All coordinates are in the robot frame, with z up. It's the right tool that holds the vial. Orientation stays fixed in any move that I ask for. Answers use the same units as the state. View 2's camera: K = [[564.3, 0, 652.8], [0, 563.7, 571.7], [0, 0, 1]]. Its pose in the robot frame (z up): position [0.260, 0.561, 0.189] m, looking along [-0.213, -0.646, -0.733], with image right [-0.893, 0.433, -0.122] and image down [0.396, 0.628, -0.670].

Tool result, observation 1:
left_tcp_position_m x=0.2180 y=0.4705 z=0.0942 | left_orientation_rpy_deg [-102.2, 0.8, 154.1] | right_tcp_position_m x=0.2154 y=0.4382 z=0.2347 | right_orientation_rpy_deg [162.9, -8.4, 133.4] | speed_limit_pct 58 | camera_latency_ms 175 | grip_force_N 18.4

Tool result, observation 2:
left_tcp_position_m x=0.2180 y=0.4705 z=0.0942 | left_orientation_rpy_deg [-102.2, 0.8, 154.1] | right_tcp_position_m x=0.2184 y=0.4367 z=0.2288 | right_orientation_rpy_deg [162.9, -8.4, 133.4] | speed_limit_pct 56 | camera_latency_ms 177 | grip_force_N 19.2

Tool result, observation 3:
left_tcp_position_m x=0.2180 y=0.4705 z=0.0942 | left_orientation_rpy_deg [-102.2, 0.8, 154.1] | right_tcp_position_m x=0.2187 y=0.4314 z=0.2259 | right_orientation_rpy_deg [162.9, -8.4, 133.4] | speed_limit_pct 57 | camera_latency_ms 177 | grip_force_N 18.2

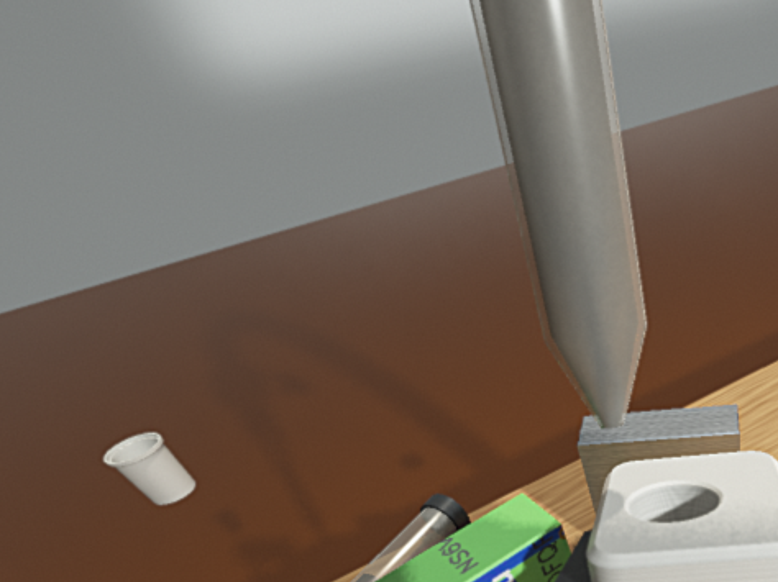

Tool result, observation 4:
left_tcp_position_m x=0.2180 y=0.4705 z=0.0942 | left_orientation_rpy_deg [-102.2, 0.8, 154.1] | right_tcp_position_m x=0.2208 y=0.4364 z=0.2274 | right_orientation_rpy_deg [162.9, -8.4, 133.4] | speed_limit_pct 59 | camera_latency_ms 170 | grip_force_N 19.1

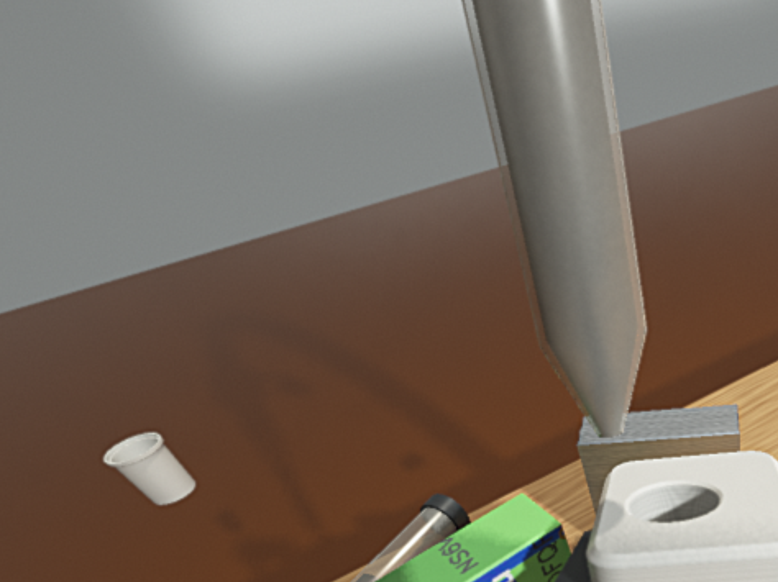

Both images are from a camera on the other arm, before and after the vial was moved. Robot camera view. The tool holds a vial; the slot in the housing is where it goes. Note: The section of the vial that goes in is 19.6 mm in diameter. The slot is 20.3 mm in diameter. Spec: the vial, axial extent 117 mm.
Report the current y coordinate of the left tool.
0.4705

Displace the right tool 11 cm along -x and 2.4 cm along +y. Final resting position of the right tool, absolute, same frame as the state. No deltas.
x=0.1108 y=0.4604 z=0.2274
